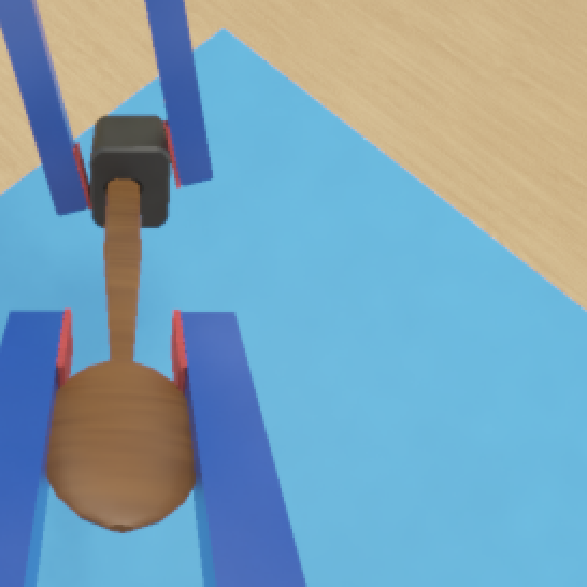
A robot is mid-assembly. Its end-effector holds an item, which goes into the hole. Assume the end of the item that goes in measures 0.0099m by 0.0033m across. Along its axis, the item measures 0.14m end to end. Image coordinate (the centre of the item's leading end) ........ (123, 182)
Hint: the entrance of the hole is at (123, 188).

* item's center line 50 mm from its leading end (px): (122, 252)
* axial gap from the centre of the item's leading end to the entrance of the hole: 0.2 mm
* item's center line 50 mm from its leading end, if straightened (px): (122, 252)
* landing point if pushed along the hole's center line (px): (123, 182)

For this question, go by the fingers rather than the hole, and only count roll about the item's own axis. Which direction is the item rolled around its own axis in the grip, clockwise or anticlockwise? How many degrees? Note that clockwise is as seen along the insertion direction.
clockwise, 3°

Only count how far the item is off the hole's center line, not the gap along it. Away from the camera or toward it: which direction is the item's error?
Toward the camera.
